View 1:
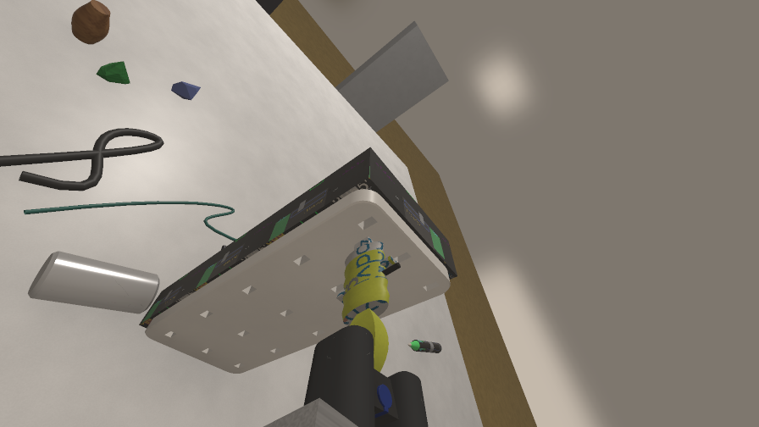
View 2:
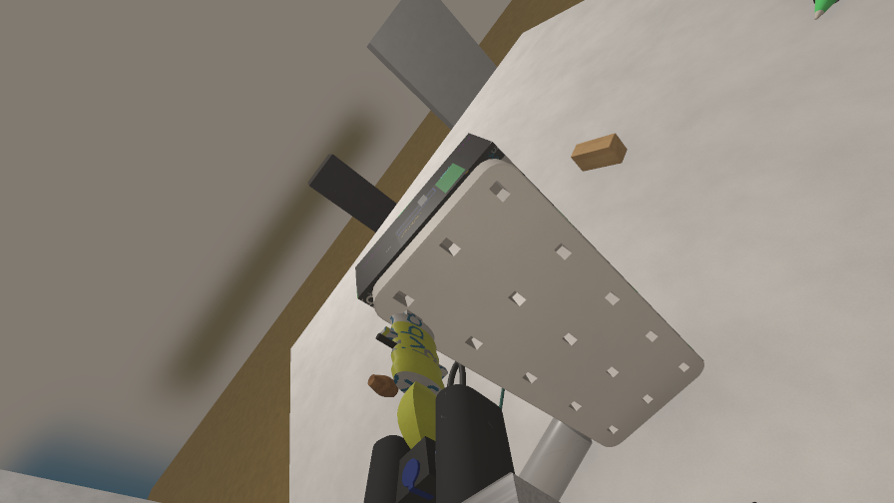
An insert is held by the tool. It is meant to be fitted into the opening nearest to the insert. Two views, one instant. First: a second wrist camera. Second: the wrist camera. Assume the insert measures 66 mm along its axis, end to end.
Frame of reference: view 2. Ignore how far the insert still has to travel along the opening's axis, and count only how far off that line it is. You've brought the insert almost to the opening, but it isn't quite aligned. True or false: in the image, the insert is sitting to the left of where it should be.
False

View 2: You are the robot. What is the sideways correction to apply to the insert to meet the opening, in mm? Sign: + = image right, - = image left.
-1 mm

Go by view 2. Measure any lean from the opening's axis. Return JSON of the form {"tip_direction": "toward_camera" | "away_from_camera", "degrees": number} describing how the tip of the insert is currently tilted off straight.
{"tip_direction": "away_from_camera", "degrees": 3.2}

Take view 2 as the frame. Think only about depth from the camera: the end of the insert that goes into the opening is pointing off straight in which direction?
Away from the camera

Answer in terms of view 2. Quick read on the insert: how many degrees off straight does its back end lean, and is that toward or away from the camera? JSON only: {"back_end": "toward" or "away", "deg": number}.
{"back_end": "toward", "deg": 3.2}

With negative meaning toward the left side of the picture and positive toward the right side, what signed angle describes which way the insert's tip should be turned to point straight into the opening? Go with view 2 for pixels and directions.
-5.4°

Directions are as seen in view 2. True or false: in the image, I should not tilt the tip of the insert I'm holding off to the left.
False

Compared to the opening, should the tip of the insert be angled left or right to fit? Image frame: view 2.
Left.

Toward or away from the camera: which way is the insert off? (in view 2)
Away from the camera

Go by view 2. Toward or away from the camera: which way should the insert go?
Toward the camera

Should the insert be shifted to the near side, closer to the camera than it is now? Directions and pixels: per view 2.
Yes
